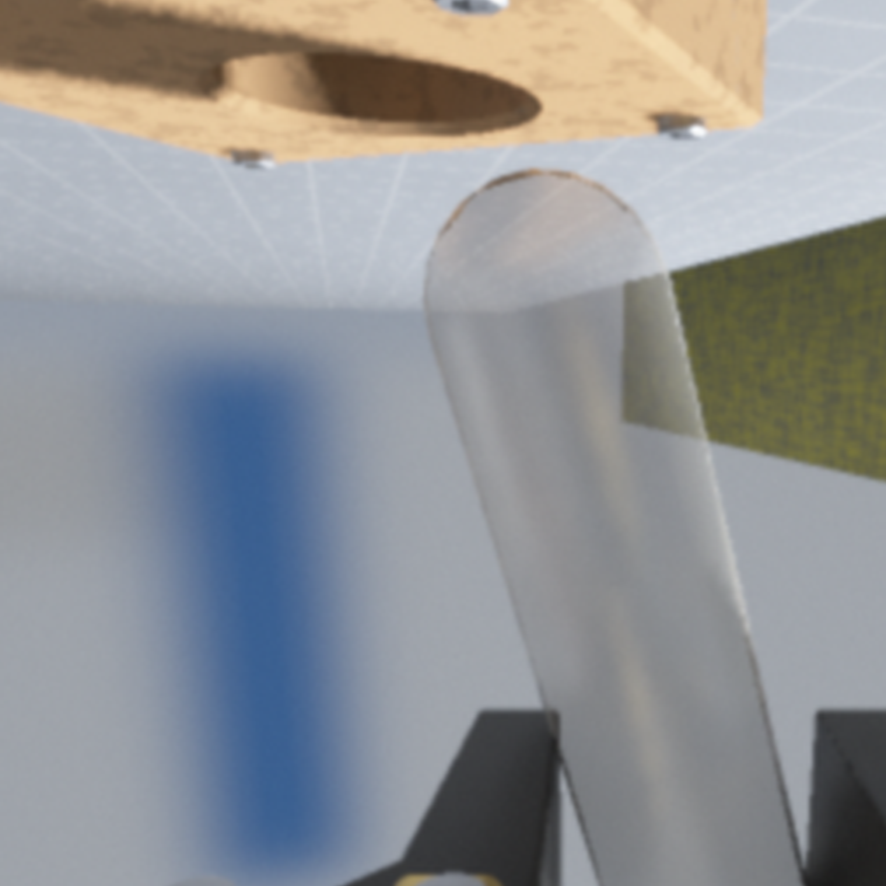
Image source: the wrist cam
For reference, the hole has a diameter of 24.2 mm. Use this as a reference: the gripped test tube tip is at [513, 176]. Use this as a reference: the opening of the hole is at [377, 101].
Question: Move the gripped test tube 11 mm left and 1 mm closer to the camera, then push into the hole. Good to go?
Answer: Not yet. Swing the gripped test tube's back end 15° left, pivoting on its tip. Then make that move, and guide it straight in.
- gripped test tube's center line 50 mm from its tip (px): [657, 712]
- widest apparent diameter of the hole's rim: 316 px
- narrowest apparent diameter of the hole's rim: 74 px
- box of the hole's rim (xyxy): [213, 57, 529, 134]
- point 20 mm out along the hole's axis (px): [392, 364]
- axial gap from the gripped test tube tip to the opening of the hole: 5 mm
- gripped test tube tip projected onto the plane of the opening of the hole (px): [512, 112]
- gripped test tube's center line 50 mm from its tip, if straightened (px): [526, 735]
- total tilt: 15°
